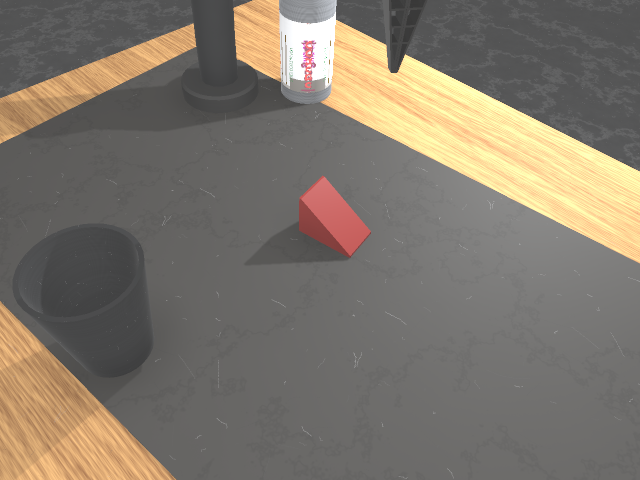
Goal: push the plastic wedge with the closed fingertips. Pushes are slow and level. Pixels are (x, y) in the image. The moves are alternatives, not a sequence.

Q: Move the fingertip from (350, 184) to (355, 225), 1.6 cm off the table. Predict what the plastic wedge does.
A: It slides, and turns clockwise by about 25° (seen from above).

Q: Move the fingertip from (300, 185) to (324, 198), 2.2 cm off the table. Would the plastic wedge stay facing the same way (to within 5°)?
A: No.

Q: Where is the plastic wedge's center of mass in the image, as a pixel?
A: (328, 217)

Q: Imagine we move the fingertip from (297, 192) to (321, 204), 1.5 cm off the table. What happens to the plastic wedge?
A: It slides, and turns clockwise by about 15° (seen from above).

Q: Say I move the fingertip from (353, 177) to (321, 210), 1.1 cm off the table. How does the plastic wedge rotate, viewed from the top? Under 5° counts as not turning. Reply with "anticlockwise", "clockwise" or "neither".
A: anticlockwise

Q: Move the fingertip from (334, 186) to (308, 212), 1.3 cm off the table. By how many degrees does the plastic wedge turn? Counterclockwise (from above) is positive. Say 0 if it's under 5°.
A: 41

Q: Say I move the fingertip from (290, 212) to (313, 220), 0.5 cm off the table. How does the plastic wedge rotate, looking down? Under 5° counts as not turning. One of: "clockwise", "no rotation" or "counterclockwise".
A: no rotation

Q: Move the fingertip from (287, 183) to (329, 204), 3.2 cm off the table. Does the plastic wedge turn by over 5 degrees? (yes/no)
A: no

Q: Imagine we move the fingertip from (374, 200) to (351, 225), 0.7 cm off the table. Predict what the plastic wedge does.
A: It slides, and turns clockwise by about 20° (seen from above).

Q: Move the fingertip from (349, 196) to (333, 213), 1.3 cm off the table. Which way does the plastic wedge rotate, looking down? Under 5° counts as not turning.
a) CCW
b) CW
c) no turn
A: c

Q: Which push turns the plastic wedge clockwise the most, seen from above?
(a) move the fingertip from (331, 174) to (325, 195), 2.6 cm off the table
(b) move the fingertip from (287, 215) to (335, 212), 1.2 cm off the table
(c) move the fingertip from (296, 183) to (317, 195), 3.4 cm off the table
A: (b)
